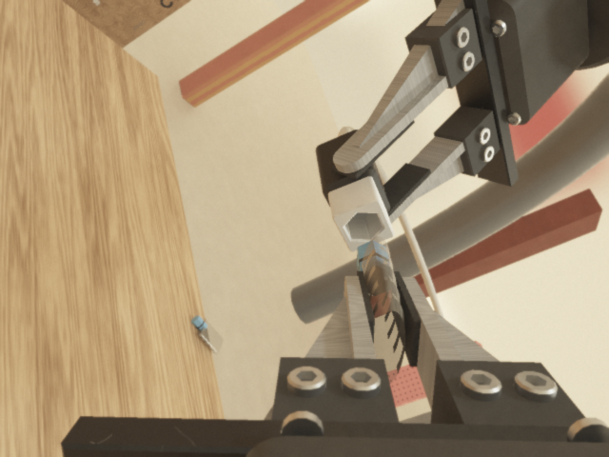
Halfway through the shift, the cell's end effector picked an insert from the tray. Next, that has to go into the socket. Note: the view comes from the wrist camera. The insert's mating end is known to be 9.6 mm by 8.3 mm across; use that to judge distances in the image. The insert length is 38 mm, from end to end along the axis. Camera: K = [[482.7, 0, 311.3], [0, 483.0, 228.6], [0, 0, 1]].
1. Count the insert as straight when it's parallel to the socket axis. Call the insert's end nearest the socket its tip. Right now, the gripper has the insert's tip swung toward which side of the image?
Right
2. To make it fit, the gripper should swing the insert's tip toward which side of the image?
Left
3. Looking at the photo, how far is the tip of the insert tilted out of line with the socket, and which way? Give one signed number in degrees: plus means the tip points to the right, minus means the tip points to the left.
3°
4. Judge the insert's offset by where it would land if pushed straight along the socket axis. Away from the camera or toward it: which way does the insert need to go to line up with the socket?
toward
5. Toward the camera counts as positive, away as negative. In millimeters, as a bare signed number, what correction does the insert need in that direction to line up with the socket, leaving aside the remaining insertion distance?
5.8
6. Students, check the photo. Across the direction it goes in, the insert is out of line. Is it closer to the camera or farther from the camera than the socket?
Farther
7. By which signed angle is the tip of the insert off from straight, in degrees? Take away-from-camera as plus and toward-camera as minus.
+12°
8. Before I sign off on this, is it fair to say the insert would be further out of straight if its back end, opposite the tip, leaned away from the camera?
No
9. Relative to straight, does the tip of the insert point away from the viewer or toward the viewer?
away
